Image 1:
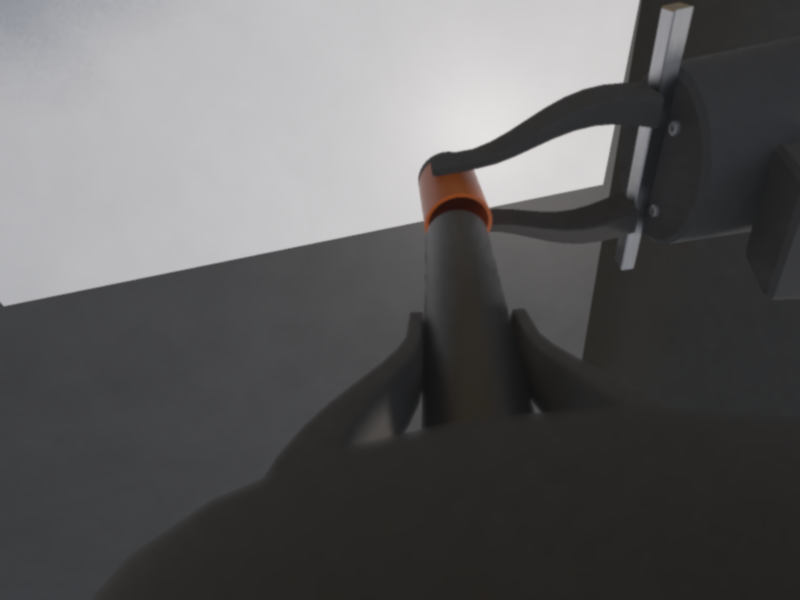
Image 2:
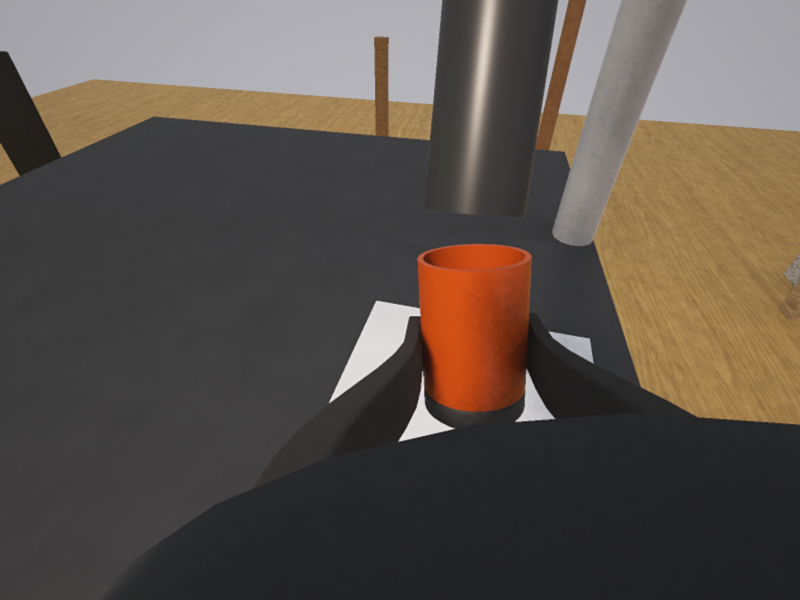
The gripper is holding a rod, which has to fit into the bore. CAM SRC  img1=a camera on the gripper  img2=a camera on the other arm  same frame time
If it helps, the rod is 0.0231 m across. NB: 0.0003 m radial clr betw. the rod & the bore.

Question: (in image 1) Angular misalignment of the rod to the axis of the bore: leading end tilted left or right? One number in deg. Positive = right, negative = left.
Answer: +3
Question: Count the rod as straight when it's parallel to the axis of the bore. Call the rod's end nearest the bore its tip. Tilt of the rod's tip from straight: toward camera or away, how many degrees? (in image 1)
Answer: Away, 8°
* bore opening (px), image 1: [458, 224]
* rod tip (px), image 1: [456, 239]
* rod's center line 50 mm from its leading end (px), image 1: [466, 323]
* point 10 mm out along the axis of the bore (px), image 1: [462, 238]
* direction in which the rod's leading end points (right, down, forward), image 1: [0.06, -0.58, 0.82]
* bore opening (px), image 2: [473, 256]
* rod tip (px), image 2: [473, 211]
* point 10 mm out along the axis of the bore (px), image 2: [473, 213]
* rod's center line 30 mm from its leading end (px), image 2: [490, 67]
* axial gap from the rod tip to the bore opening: 10 mm
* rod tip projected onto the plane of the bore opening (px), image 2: [473, 254]
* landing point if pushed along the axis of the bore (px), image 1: [453, 225]
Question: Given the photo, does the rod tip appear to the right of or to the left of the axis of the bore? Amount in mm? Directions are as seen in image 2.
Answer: 0 mm
